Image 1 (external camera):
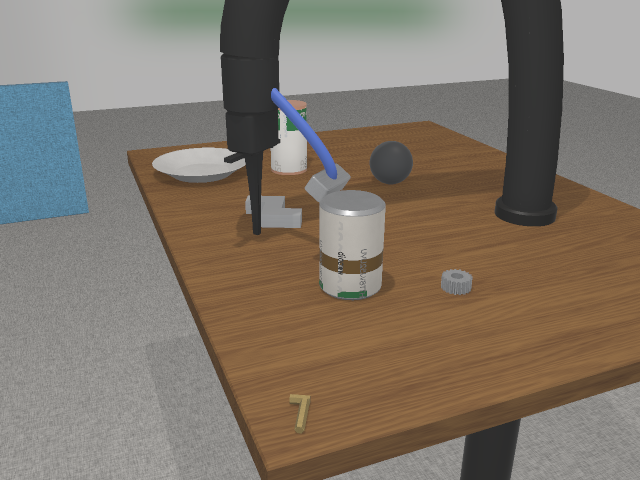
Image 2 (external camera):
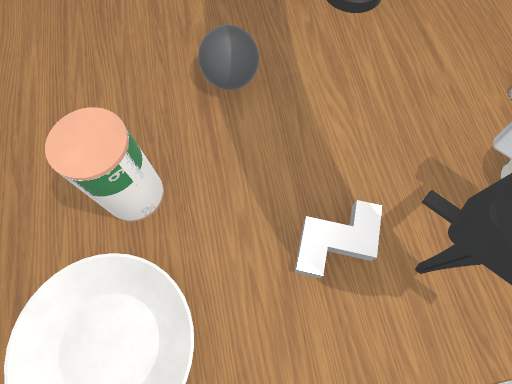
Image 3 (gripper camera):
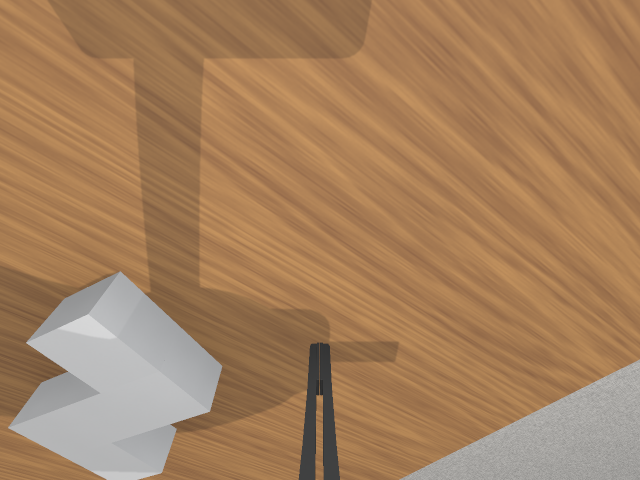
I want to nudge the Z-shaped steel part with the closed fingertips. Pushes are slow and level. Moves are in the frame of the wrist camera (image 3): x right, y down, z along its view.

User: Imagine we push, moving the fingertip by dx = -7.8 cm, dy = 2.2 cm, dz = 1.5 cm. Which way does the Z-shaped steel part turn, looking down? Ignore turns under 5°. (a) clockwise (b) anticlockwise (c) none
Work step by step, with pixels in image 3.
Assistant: The push goes from [319, 350] to [125, 392].
In image 3, it goes mostly left.
The center of mass is at [118, 395].
The push's line passes through the center of mass.
Pushing left, through the center of mass, slides it with almost no turn.
Answer: c

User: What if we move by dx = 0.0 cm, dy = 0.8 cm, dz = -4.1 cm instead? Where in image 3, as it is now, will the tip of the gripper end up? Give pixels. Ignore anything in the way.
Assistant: [319, 436]

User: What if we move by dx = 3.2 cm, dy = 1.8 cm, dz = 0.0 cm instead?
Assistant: [407, 398]
